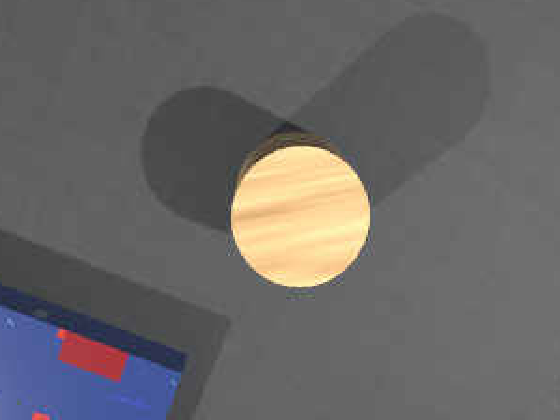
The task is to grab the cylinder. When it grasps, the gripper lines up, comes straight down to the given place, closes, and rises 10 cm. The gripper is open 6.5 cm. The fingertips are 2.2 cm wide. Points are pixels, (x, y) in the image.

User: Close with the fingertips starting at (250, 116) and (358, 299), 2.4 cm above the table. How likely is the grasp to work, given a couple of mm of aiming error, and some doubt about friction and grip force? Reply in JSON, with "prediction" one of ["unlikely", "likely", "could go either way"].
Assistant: {"prediction": "likely"}
